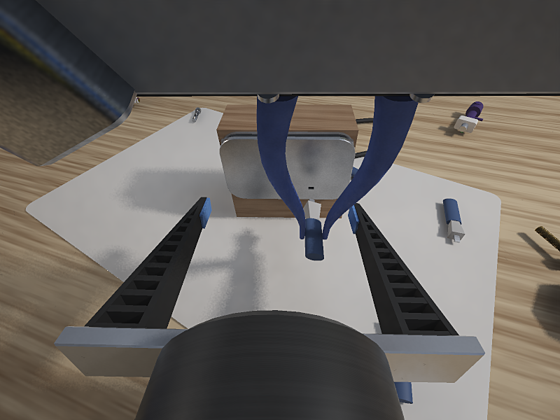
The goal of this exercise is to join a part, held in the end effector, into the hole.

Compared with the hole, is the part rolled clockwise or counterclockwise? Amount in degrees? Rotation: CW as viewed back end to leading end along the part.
Unclear from this view: probably between 34 degrees clockwise and 28 degrees counterclockwise. A closer look or another angle would help.

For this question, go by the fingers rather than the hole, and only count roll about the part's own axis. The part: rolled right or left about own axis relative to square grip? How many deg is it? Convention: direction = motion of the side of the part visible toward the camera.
Unclear from this view: somewhere between 10 degrees left and 52 degrees right. A closer look or another angle would help.

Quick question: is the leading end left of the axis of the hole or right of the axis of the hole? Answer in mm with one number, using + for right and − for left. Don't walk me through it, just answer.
0.0

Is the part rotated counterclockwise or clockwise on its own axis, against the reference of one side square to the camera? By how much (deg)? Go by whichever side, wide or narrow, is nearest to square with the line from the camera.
Unclear from this view: somewhere between 49 degrees clockwise and 13 degrees counterclockwise. A closer look or another angle would help.

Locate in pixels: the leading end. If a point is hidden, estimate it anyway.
(311, 200)

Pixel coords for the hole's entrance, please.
(311, 188)

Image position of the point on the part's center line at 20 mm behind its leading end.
(312, 222)

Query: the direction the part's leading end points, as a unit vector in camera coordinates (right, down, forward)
[0.02, -0.73, 0.69]

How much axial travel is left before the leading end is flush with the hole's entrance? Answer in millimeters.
14.1 mm

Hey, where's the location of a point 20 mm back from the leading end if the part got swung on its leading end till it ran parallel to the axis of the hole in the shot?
(312, 222)

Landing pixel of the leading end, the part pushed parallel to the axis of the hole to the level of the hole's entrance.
(311, 186)
